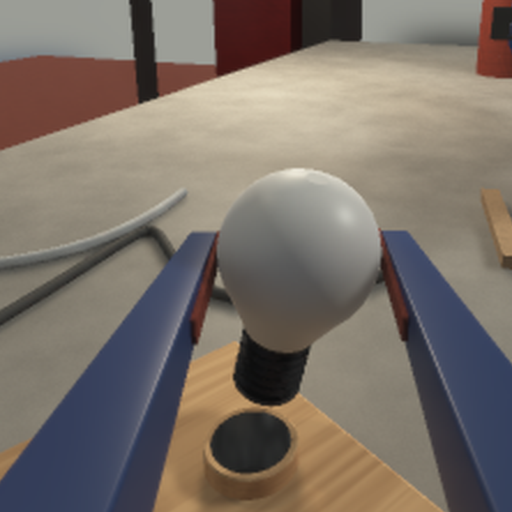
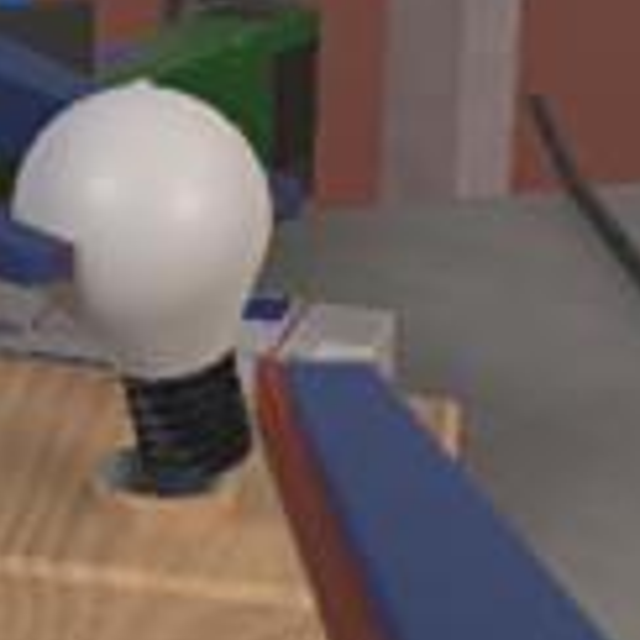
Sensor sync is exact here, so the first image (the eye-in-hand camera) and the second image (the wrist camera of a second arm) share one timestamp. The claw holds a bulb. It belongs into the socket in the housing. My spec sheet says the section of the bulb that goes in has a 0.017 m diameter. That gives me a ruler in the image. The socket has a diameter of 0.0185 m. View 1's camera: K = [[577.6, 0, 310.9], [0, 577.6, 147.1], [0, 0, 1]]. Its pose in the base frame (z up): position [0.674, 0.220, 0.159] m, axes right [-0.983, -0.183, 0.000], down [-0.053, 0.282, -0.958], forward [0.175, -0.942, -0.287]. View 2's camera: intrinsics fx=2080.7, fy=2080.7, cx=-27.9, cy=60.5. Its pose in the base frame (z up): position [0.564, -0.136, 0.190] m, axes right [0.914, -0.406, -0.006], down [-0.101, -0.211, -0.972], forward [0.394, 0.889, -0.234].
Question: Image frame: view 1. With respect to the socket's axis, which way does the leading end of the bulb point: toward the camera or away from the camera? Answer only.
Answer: Away

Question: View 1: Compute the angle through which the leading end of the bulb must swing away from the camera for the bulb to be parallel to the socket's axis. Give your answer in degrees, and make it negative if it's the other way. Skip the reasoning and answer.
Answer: -6.9

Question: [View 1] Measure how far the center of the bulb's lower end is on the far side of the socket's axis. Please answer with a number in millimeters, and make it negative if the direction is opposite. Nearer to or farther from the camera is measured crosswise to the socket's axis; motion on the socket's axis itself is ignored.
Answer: +10.8

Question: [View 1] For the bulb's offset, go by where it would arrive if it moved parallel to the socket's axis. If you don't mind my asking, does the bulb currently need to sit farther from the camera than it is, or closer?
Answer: closer

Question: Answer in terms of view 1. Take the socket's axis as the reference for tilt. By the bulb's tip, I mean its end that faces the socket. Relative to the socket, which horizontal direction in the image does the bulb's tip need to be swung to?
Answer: Right

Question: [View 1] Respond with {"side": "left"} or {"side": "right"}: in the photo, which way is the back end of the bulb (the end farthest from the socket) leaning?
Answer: {"side": "right"}
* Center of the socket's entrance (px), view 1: (250, 440)
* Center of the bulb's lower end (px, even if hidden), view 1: (266, 380)
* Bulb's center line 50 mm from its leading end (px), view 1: (311, 203)
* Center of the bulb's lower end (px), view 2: (198, 455)
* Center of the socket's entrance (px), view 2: (163, 470)
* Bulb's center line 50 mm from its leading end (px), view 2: (121, 136)
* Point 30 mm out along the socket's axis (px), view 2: (166, 281)
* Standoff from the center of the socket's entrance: 7.3 mm
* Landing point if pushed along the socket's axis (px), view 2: (197, 502)
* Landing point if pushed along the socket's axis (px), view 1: (266, 405)

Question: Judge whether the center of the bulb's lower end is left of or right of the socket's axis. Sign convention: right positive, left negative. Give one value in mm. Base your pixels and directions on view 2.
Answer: +5.1
